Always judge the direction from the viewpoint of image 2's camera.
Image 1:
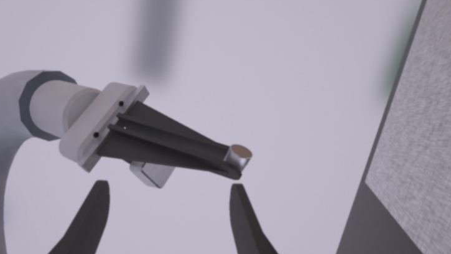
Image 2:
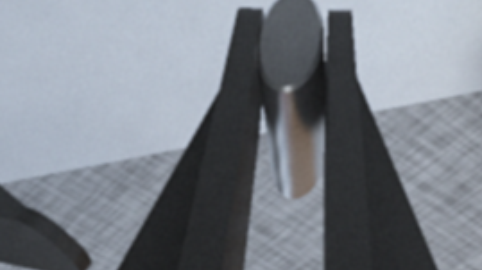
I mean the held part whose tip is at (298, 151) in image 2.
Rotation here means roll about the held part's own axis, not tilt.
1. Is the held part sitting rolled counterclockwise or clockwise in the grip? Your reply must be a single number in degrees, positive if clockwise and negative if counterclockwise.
4
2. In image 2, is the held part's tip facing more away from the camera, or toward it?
away
